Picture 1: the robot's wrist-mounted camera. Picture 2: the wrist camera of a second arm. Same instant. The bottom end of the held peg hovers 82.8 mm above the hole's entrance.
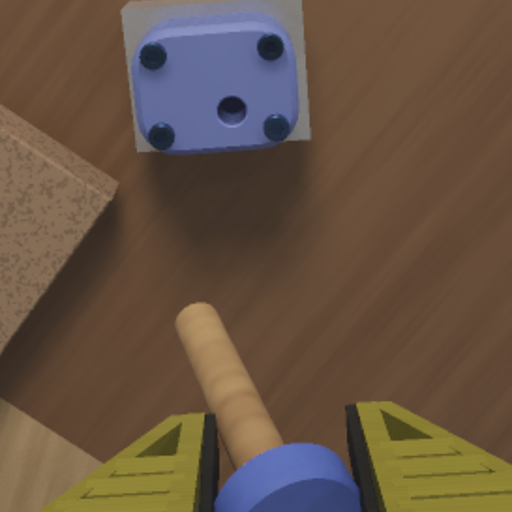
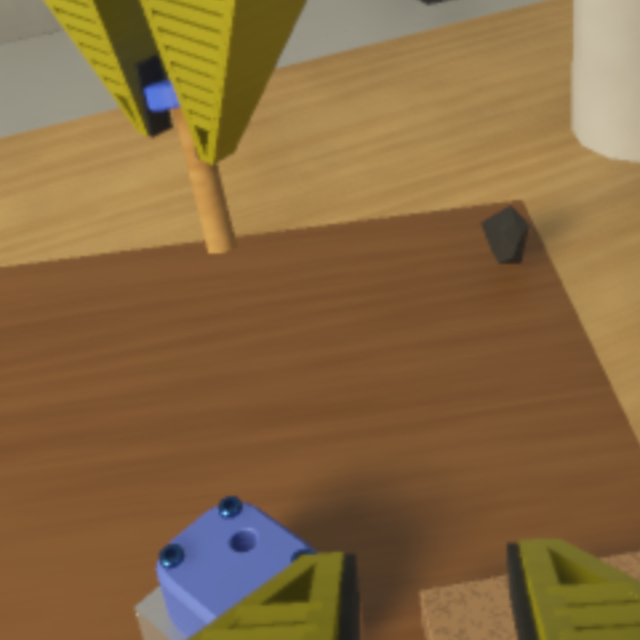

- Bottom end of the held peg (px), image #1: x=196, y=322
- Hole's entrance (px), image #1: x=231, y=111
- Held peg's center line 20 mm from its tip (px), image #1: x=246, y=428
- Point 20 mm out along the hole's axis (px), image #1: x=231, y=137
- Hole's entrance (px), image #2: x=243, y=540
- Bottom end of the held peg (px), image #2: x=222, y=248
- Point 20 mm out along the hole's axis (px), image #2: x=231, y=480
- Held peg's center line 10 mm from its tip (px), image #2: x=211, y=201
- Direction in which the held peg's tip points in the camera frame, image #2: [0.20, 0.96, 0.19]
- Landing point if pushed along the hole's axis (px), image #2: x=273, y=533
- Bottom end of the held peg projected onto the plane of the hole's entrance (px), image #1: x=214, y=138
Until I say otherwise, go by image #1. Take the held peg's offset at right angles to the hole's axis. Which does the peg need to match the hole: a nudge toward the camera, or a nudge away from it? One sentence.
It needs a nudge toward the camera.
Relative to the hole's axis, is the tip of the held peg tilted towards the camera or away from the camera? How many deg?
6° towards
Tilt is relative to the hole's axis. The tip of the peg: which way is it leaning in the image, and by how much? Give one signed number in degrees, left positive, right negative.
19°
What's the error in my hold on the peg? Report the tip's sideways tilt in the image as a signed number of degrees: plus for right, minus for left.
-19°
